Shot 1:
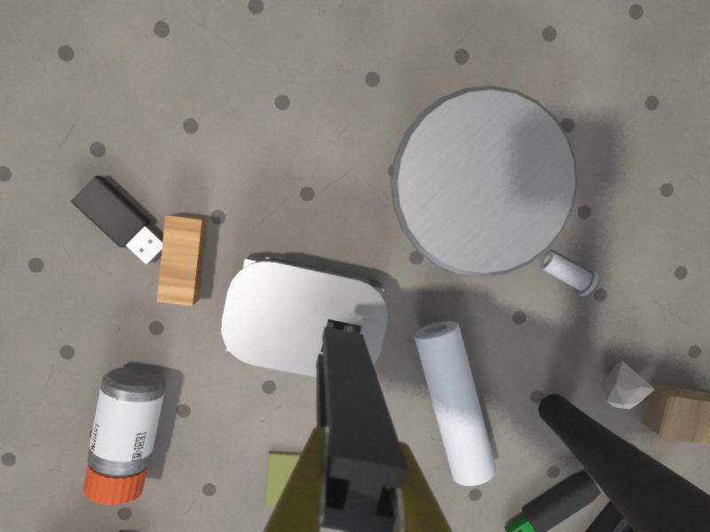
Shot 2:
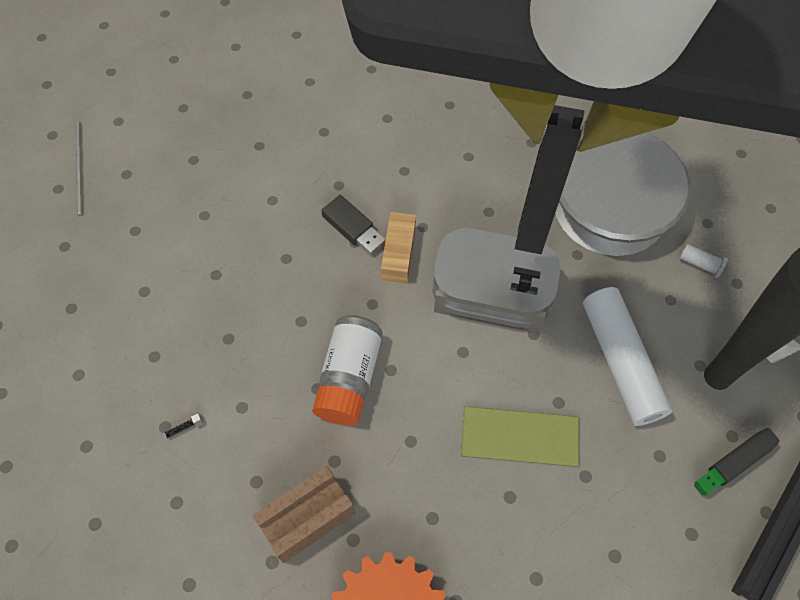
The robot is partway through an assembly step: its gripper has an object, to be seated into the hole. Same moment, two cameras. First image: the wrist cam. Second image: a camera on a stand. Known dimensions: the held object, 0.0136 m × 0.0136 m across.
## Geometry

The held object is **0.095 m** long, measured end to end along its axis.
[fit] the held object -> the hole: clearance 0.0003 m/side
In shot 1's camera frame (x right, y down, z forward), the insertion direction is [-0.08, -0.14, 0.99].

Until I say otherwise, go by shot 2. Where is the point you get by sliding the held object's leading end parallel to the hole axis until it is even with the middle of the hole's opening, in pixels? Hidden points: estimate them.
[520, 271]
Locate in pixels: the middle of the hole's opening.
[525, 280]
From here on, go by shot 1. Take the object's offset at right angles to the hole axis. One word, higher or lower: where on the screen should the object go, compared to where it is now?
lower
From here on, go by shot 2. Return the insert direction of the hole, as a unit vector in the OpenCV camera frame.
[0.00, 0.43, 0.90]
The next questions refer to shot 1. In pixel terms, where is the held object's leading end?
[339, 349]
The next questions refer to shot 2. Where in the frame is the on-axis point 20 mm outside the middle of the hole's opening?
[531, 262]
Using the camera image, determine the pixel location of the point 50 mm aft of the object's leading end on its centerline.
[546, 184]
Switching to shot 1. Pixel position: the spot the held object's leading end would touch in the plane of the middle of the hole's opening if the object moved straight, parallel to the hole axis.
[335, 326]
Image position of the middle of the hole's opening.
[341, 339]
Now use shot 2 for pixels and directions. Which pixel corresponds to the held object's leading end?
[529, 240]
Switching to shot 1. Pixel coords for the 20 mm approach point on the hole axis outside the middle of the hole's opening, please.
[343, 353]
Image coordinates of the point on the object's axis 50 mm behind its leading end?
[348, 403]
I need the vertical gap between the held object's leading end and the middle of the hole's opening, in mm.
33.7 mm
